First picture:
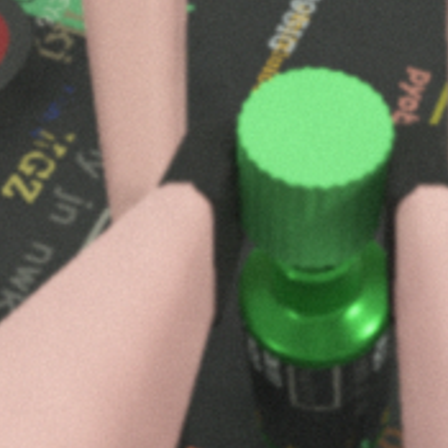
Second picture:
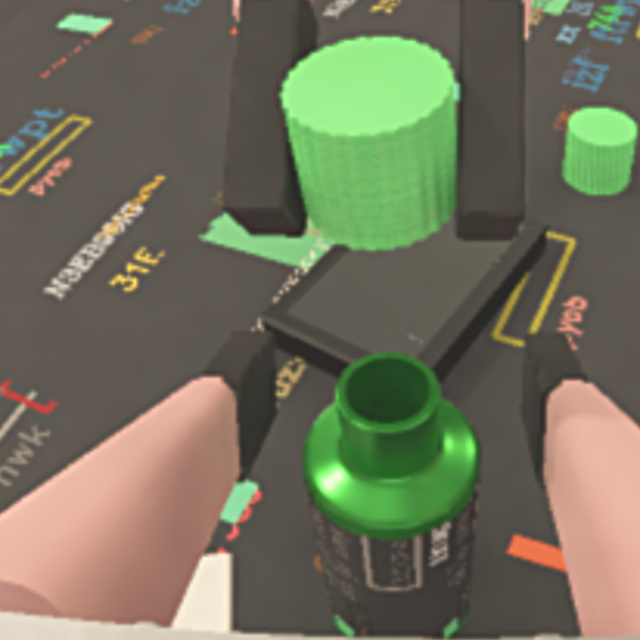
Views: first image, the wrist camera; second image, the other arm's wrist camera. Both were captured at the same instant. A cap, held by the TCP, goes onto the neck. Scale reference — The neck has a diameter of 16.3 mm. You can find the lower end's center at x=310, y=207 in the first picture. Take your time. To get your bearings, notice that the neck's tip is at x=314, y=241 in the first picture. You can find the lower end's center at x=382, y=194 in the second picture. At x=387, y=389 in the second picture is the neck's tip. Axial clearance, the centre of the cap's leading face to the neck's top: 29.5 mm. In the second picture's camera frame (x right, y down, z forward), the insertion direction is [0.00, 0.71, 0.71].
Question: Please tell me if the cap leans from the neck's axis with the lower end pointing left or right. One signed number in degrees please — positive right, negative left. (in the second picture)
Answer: 4
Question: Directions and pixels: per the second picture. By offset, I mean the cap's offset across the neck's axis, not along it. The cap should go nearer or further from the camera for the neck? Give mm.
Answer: Nearer, 12 mm.
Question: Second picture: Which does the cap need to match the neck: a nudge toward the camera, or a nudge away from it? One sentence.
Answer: It needs a nudge toward the camera.
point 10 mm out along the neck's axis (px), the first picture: x=313, y=211
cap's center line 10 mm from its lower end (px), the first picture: x=313, y=167
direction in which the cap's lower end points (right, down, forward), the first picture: [-0.07, 0.67, 0.74]
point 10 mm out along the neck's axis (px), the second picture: x=385, y=346
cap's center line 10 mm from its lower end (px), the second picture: x=374, y=140
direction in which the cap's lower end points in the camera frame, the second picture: [0.07, 0.65, 0.75]
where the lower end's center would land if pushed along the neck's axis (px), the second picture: x=388, y=335
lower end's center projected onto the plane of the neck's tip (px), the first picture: x=315, y=298
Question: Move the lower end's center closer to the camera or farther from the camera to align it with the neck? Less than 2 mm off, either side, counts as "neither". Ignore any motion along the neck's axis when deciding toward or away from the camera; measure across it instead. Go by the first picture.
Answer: farther
